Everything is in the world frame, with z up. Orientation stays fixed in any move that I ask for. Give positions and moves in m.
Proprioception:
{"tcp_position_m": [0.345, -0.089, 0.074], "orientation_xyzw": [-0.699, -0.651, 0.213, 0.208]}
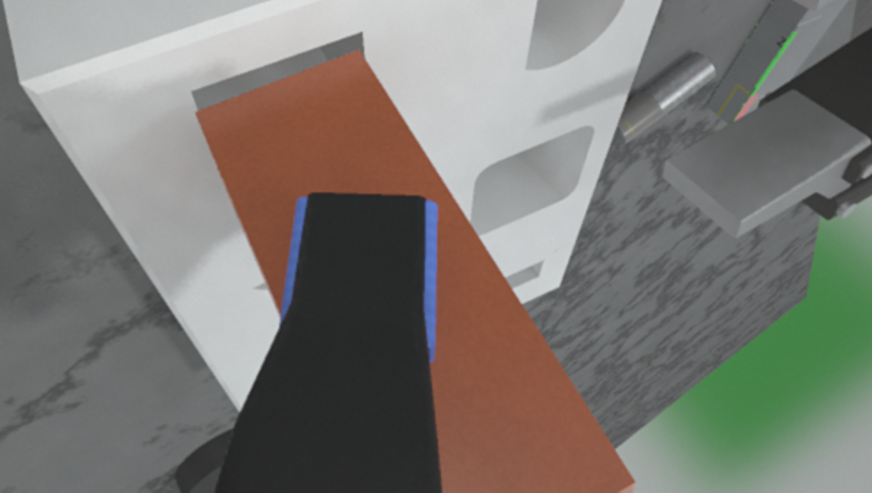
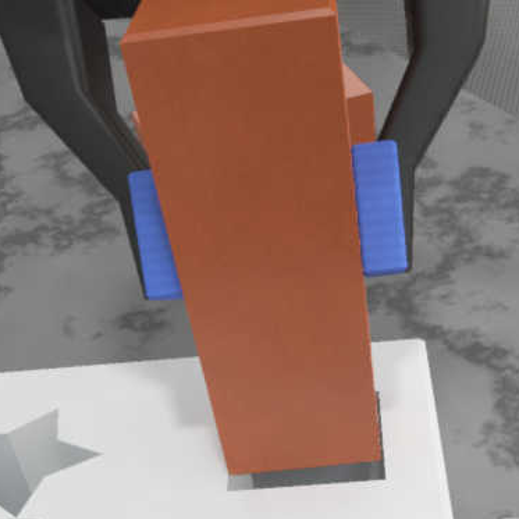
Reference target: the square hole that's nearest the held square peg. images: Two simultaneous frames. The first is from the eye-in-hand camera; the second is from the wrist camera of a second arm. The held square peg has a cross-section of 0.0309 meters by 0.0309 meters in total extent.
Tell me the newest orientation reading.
[-0.699, -0.651, 0.213, 0.208]
